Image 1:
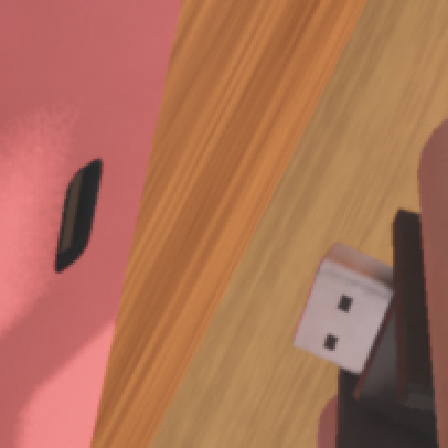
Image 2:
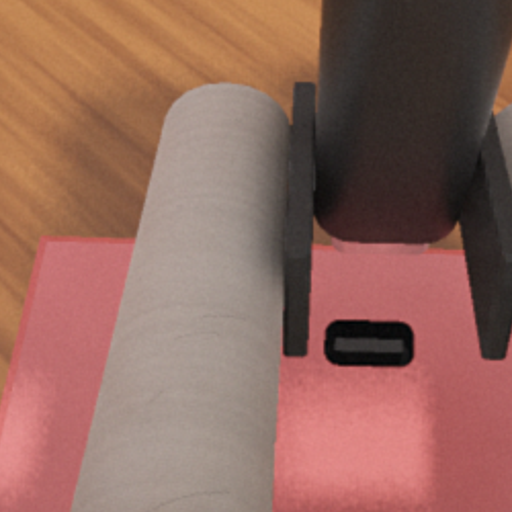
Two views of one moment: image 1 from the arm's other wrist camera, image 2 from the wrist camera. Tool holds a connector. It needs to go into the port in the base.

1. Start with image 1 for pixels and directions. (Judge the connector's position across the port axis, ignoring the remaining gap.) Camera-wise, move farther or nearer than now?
Nearer

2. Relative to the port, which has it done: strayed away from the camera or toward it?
away

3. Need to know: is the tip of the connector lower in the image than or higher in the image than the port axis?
Higher
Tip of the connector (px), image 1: (313, 292)
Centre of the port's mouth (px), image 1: (78, 216)
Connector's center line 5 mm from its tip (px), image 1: (360, 314)
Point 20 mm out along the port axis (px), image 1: (268, 303)
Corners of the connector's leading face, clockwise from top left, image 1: (338, 234), (308, 320), (288, 350), (318, 261)
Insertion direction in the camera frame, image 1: [-0.91, -0.40, 0.10]
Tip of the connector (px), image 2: (379, 233)
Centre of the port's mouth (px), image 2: (369, 343)
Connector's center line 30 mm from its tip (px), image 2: (408, 68)
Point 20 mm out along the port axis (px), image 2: (379, 279)
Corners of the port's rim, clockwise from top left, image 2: (324, 318), (414, 321), (415, 368), (323, 365)
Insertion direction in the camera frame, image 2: [-0.05, 0.59, 0.81]
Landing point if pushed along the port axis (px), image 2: (369, 311)
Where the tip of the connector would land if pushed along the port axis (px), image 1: (103, 197)
